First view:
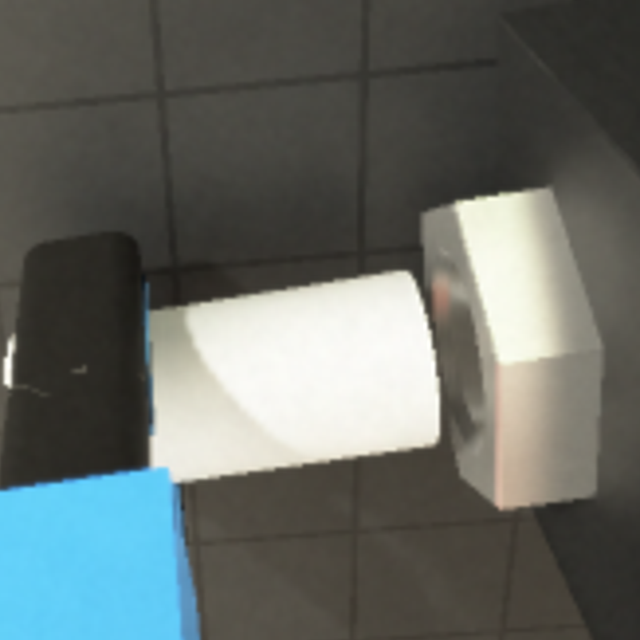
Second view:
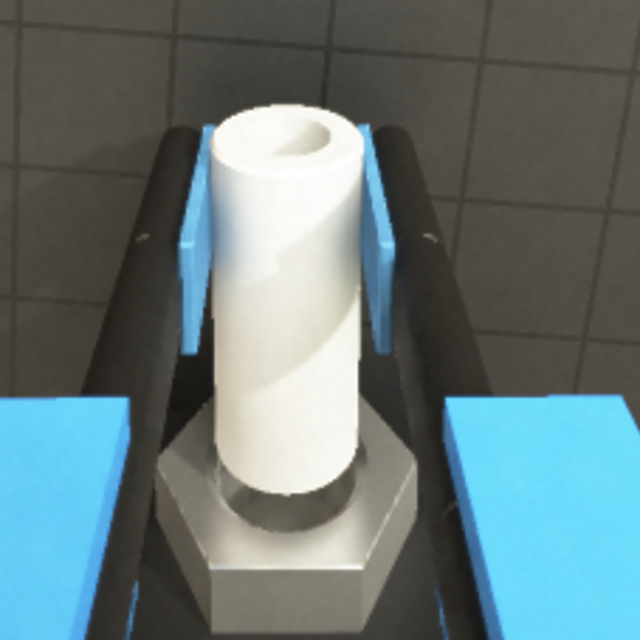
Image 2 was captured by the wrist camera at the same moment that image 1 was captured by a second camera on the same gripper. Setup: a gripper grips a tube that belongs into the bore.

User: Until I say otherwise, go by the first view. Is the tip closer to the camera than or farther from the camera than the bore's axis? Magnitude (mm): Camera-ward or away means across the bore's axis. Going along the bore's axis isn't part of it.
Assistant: 0.0 mm
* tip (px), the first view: [418, 357]
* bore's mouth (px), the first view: [457, 351]
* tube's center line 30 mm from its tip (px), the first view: [221, 387]
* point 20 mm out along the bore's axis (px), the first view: [324, 371]
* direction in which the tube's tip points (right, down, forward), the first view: [0.98, -0.16, -0.10]
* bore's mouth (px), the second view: [286, 458]
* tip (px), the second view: [286, 433]
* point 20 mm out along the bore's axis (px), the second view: [286, 367]
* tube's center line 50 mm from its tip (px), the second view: [286, 192]
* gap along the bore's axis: 5.8 mm
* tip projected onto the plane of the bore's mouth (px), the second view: [286, 458]
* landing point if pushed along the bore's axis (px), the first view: [457, 351]
